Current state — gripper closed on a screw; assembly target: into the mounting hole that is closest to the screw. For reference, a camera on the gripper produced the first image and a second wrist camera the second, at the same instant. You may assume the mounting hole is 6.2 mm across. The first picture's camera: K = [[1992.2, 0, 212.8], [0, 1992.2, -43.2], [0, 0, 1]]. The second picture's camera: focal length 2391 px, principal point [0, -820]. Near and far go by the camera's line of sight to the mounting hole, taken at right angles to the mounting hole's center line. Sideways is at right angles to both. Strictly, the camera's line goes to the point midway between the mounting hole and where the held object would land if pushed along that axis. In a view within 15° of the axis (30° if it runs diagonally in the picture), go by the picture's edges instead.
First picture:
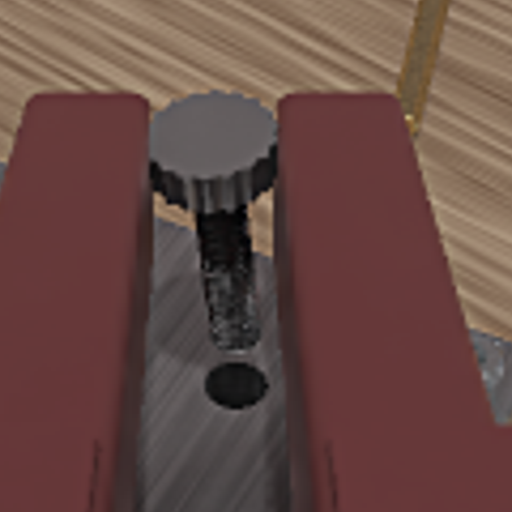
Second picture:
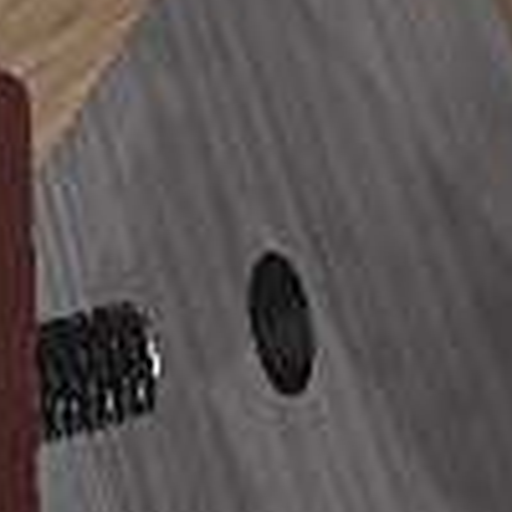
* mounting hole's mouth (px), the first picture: [236, 385]
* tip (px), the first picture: [236, 336]
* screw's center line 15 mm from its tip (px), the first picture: [221, 218]
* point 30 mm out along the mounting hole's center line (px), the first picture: [238, 146]
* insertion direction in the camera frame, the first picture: [0.00, 0.83, 0.56]
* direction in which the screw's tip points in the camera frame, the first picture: [0.10, 0.81, 0.57]
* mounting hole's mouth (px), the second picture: [280, 323]
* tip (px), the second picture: [142, 357]
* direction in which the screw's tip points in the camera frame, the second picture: [0.93, -0.05, 0.36]
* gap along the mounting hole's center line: 7.4 mm
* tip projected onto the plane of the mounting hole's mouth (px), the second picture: [288, 335]
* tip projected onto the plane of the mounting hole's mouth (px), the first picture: [236, 391]

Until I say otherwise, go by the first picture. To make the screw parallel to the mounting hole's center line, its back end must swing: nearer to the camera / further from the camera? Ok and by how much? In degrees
1° further

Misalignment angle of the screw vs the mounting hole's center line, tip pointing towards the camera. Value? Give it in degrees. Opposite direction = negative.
-1
